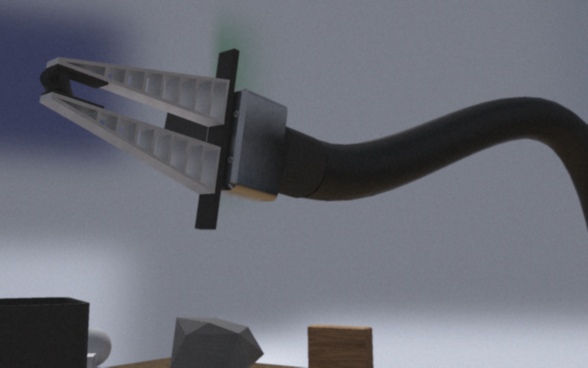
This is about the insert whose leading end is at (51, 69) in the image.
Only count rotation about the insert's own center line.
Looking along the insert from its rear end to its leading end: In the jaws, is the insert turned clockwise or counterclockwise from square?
clockwise
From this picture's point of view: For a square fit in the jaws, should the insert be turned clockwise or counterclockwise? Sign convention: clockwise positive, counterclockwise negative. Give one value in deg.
16
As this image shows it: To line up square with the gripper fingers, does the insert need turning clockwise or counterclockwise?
clockwise
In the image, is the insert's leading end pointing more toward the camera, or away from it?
toward
